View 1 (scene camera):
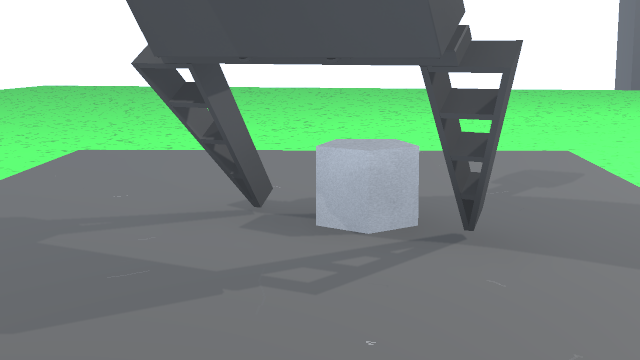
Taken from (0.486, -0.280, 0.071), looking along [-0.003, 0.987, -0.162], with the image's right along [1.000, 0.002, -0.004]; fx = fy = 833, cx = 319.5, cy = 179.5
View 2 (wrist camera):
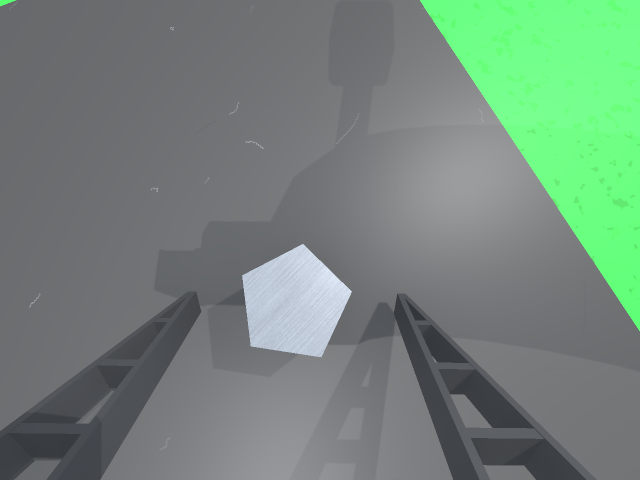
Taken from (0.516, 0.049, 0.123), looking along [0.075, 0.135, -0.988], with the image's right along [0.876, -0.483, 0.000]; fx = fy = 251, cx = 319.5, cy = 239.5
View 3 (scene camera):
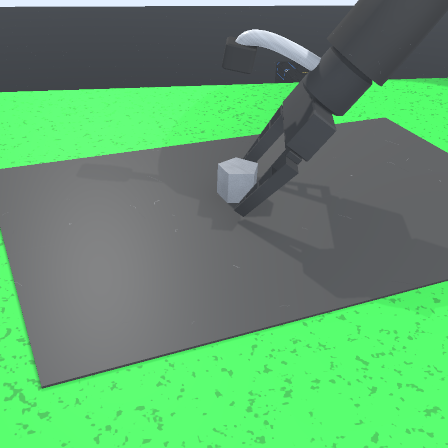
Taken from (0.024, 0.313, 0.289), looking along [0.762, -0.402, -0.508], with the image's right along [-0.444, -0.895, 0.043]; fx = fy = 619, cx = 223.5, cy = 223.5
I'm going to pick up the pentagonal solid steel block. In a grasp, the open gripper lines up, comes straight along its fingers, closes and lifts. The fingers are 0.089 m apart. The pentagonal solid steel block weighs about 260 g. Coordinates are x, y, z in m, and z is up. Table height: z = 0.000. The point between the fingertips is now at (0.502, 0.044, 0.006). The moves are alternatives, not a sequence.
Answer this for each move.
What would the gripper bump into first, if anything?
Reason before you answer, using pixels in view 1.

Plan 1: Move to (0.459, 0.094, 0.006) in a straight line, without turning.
Path of the gripper's tip: (361, 207) to (263, 186)
Height above the table: 0.006 m to 0.006 m
After 0.025 m, a finger hits the pentagonal solid steel block at (417, 174).
Answer: The pentagonal solid steel block

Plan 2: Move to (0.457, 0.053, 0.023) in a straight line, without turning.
Path of the gripper's tip: (361, 207) to (249, 163)
Height above the table: 0.006 m to 0.023 m
After 0.032 m, a finger hits the pentagonal solid steel block at (393, 176).
Answer: The pentagonal solid steel block
